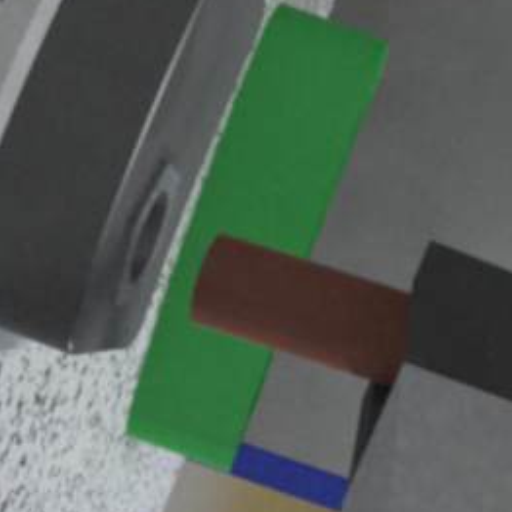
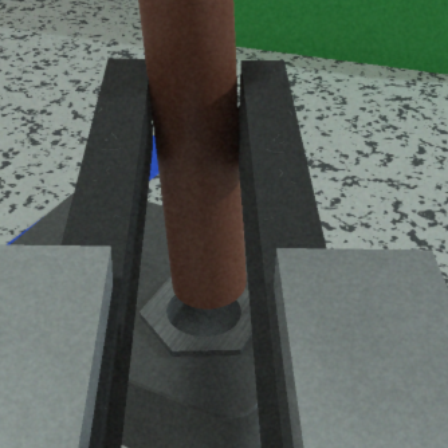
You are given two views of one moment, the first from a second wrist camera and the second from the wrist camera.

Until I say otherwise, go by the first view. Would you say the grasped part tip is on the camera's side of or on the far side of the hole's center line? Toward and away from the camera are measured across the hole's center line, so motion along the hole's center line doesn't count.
Camera's side
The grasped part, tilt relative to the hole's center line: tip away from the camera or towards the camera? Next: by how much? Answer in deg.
Away, 6°
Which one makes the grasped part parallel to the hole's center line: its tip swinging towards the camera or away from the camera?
Towards
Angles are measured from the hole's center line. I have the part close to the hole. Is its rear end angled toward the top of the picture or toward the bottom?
Top
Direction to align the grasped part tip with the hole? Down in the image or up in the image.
Up
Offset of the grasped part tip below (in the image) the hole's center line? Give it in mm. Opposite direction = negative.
3.5
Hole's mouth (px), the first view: [149, 236]
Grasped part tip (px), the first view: [208, 278]
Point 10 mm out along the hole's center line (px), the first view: [198, 254]
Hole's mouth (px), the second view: [203, 310]
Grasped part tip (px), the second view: [209, 282]
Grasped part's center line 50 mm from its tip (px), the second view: [193, 95]
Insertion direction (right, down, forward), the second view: [-0.01, 0.86, 0.51]
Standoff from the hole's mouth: 13.9 mm
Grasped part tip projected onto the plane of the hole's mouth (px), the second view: [208, 327]
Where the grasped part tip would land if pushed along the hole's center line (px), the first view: [137, 252]
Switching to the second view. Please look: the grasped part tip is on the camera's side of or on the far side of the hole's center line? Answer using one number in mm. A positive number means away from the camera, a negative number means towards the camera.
-5.9
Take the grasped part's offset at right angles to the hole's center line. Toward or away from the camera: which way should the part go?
Away from the camera
